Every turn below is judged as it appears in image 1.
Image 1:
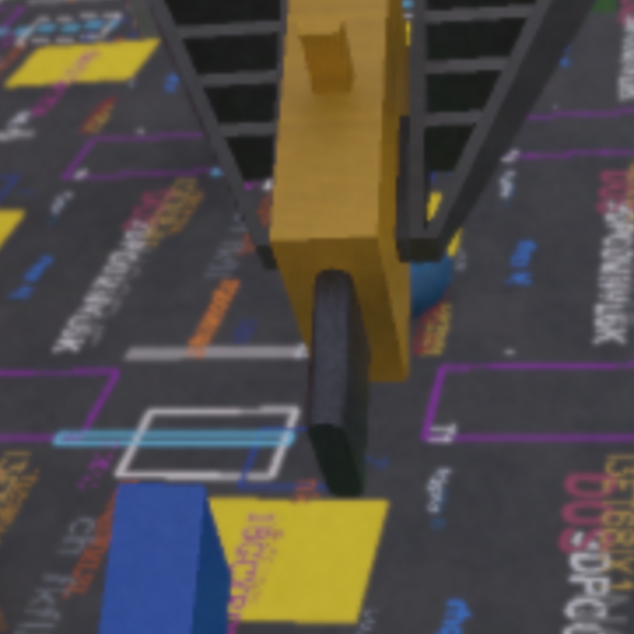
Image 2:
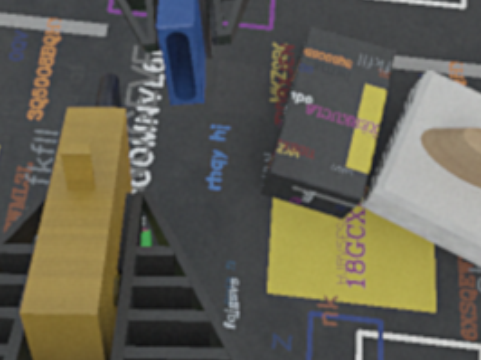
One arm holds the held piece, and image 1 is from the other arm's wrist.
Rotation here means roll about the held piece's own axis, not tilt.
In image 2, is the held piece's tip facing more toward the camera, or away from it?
Away
